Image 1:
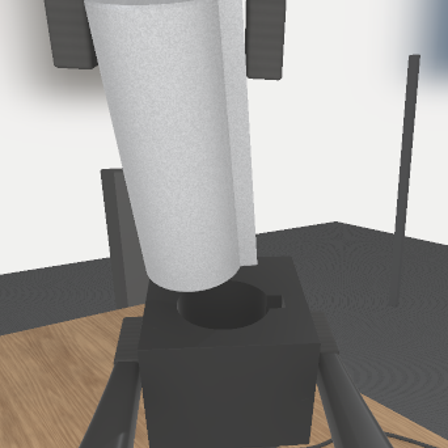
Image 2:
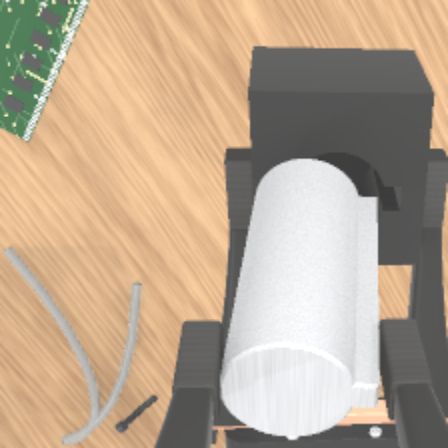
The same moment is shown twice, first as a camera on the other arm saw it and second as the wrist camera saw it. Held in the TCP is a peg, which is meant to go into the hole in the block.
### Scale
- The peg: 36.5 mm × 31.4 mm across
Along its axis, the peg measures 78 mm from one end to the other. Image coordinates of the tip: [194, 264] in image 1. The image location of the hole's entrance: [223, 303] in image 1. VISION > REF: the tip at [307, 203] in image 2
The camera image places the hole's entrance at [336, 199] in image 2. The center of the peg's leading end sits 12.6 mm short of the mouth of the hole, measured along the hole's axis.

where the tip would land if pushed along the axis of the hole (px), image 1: [196, 296]
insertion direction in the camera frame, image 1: [-0.06, 0.85, 0.53]
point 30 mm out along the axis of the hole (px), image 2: [342, 245]

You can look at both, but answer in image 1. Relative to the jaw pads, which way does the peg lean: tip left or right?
right

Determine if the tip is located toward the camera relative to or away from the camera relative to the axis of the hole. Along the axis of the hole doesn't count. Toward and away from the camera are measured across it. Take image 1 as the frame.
away

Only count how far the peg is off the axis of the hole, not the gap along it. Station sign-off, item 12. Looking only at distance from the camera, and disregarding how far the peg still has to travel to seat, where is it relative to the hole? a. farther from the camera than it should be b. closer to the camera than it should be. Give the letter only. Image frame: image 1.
a
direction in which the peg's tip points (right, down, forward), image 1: [0.01, 0.77, 0.64]
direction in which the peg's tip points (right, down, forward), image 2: [-0.01, -0.68, 0.74]
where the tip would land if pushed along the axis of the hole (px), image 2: [306, 185]

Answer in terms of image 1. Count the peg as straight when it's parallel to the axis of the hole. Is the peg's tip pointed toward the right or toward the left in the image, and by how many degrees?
Toward the right, 5°

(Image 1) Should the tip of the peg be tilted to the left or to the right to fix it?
The tip should be tilted to the left.

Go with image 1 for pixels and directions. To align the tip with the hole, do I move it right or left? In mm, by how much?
right, 9.4 mm

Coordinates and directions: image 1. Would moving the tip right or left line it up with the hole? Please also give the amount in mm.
right, 9.4 mm

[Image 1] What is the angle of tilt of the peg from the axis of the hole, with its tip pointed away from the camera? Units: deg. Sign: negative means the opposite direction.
+7
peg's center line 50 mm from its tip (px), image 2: [296, 313]
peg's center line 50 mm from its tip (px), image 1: [171, 113]

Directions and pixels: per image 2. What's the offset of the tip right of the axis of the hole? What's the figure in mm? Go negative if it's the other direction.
-9.0

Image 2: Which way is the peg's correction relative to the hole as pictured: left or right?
Right

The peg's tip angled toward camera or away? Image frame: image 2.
toward
